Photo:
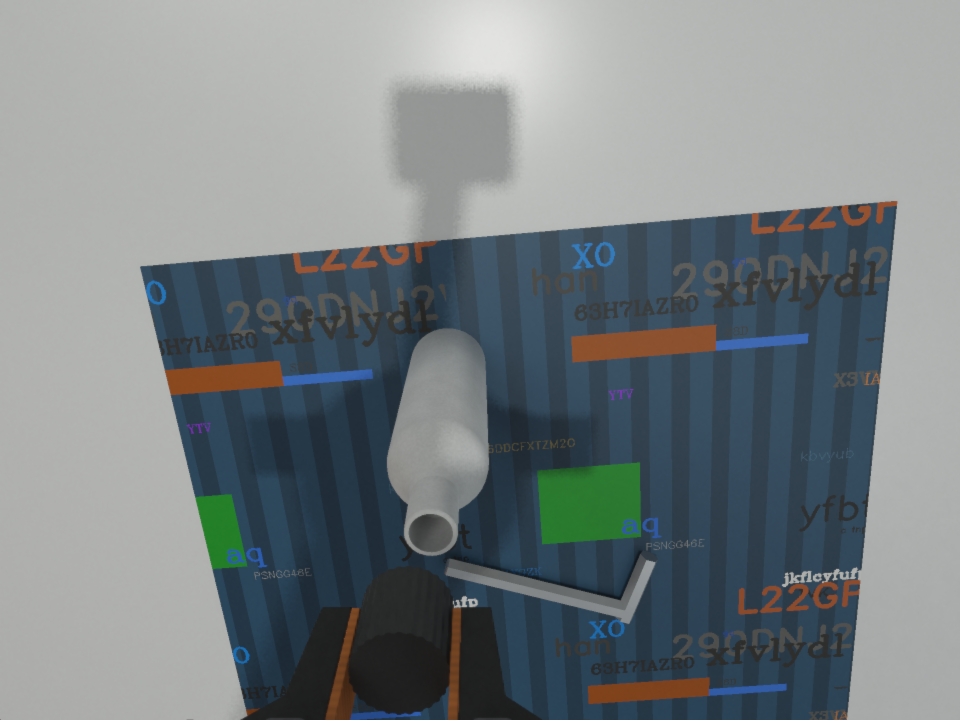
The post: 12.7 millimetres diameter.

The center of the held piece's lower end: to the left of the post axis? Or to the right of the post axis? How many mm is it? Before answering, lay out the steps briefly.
Leading end at (408, 604), post at (430, 533)
Gap along the axis ≈ 25.4 mm
Pushed straight on, it lands at (417, 534)
Its miss has a component of 12.8 px left
Scale that way ≈ 4.27 px/mm
Offset = 12.8 / 4.27 = 3.0 mm
So: left, 3.0 mm

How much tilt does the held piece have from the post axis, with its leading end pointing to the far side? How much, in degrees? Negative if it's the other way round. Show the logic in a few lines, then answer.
If it were straight, the held piece would be seen about 38° from end-on
It's seen about 38° from end-on
Its back end leans 38 - 38 = 0°
So: 0

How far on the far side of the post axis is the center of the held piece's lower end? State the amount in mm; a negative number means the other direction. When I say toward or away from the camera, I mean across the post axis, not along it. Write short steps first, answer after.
Leading end at (408, 604), post at (430, 533)
Gap along the axis ≈ 25.4 mm
Pushed straight on, it lands at (417, 534)
Its miss has a component of 2.8 px to the far side
Scale that way ≈ 3.69 px/mm
Offset = 2.8 / 3.69 = 0.8 mm
So: 0.8

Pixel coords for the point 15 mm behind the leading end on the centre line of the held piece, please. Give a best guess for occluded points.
(401, 657)

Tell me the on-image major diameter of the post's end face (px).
54 px

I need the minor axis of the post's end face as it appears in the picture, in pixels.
46 px

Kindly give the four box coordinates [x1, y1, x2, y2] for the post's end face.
[403, 509, 457, 556]

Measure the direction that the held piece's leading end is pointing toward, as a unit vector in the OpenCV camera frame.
[0.00, -0.33, 0.94]
